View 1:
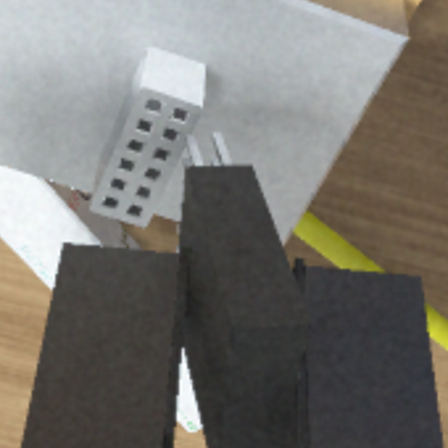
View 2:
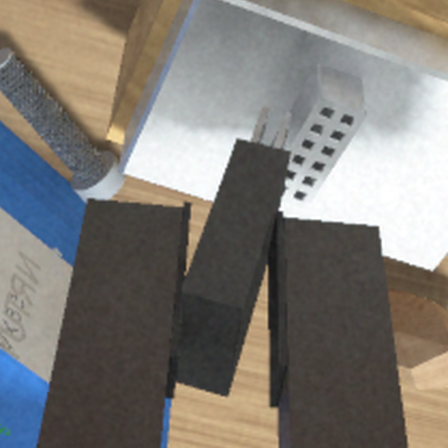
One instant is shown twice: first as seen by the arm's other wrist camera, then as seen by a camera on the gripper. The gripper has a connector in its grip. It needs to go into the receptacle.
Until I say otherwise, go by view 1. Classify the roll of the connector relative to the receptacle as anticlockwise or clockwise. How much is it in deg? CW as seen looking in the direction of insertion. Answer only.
Anticlockwise, 16.2°

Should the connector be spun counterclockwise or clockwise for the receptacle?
Clockwise

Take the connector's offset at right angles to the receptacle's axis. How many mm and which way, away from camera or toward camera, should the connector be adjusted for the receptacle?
2 mm toward the camera.

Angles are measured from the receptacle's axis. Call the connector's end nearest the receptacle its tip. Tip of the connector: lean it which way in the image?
Right

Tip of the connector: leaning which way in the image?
Left

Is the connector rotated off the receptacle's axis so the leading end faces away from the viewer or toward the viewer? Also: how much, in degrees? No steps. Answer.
Away, 6.0°

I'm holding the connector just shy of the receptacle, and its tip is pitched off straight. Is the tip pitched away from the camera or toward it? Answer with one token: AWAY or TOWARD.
AWAY

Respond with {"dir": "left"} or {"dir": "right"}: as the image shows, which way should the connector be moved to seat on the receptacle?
{"dir": "left"}

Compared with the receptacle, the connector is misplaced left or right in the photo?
Right

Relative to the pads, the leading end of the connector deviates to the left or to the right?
Left
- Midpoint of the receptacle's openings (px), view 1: (144, 160)
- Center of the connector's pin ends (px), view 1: (197, 194)
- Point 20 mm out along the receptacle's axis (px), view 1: (129, 269)
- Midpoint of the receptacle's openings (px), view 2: (312, 156)
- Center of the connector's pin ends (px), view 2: (269, 152)
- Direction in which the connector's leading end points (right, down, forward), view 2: [0.27, -0.68, 0.68]
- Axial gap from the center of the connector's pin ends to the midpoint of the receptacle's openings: 3 mm
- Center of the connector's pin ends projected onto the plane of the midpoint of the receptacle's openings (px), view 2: (269, 140)
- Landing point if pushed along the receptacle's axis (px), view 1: (198, 180)

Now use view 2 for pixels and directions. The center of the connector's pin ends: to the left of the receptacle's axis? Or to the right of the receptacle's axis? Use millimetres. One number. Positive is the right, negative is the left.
-7

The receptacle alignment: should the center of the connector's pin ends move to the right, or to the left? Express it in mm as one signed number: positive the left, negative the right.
-7
